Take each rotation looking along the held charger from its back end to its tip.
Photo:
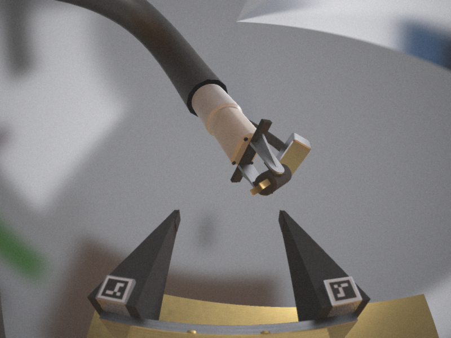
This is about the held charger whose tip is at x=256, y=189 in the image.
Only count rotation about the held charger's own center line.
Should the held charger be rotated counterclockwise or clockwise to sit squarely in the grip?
Clockwise
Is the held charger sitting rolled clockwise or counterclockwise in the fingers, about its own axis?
Counterclockwise
